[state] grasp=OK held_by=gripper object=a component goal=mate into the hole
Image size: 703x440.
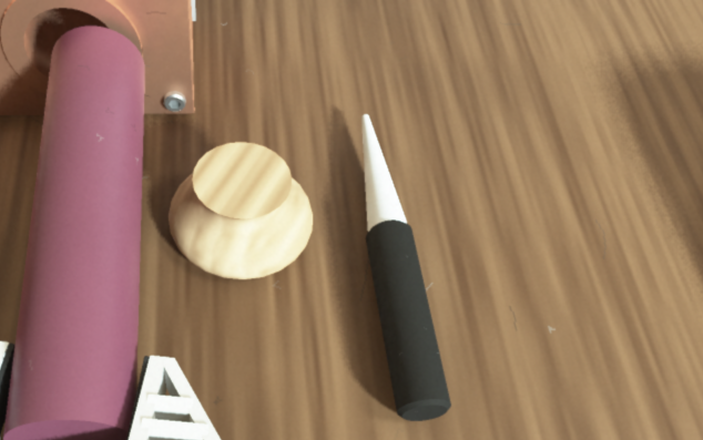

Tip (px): [99, 66]
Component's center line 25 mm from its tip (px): [93, 135]
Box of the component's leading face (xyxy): [52, 26, 144, 101]
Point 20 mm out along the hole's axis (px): [67, 105]
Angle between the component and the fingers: 11°
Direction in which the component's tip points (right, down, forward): [-0.06, -0.88, 0.47]
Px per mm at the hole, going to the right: 4.0
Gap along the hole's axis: 0.002 m
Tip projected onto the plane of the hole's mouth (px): [99, 61]
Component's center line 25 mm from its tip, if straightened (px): [93, 135]

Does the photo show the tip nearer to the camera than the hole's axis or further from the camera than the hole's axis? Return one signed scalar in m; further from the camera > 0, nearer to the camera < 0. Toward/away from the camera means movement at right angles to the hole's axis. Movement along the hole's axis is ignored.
0.002

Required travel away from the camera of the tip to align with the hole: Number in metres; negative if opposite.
-0.002
